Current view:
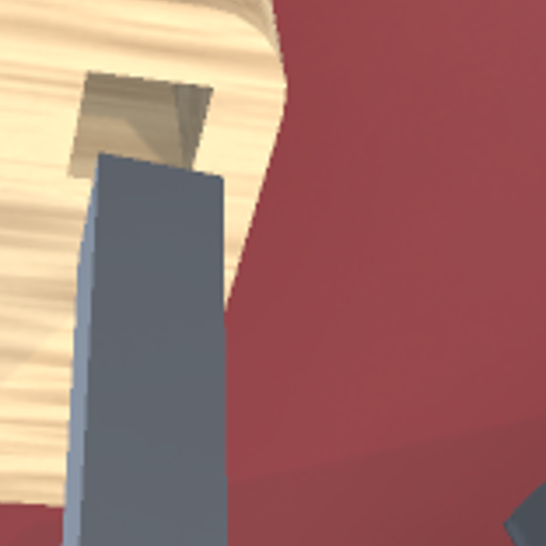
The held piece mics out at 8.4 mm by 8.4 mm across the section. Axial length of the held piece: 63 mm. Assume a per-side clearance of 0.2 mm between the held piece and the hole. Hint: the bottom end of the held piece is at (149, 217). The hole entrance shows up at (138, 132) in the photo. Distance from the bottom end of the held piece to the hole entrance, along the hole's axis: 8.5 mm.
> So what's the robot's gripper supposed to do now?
Swing the held piece's rear end 5° to the right and 6° away from the viewer, pivoting on its tip. Then push it straight in.
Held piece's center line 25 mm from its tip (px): (143, 470)
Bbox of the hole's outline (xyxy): [66, 70, 213, 190]
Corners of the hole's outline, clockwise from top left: (86, 70), (213, 87), (187, 190), (66, 176)
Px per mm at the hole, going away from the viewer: 11.9
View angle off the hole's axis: 39°
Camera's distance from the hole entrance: 14.8 cm
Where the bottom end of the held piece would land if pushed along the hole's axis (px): (139, 133)
